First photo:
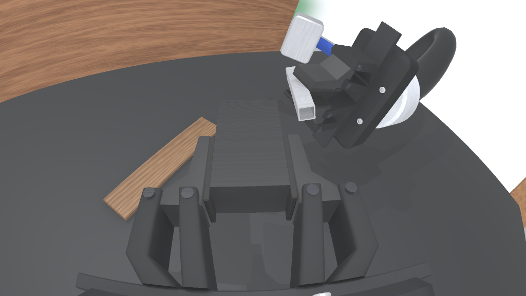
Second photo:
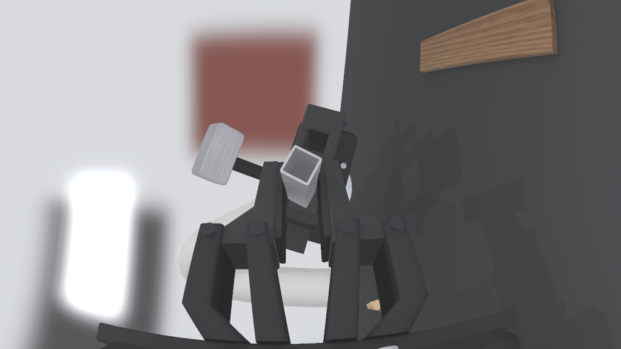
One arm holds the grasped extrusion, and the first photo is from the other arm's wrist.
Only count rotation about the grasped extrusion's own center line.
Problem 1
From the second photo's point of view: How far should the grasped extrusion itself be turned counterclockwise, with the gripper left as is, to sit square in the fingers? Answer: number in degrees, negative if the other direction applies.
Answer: 30
